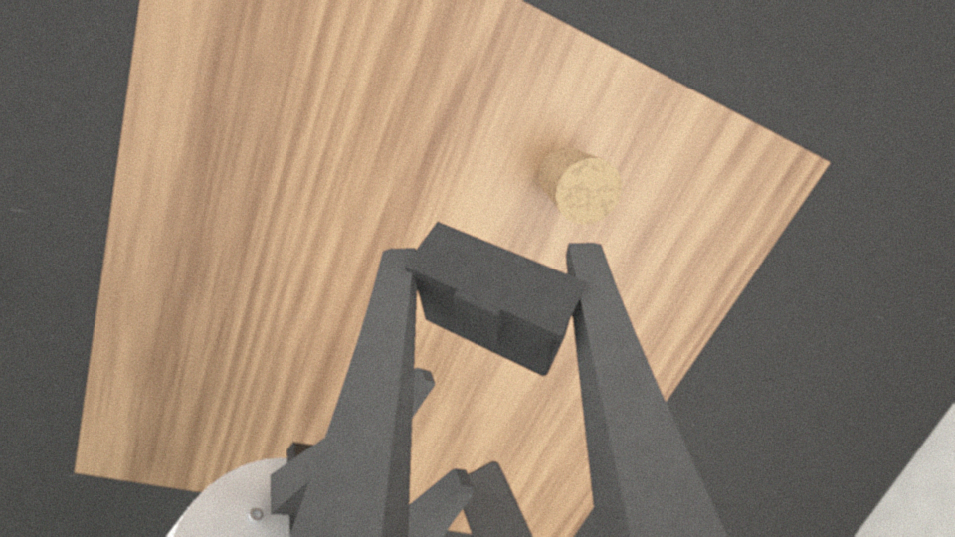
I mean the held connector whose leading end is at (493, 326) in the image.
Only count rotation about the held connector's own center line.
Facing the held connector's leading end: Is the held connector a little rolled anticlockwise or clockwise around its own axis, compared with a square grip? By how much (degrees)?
29° anticlockwise
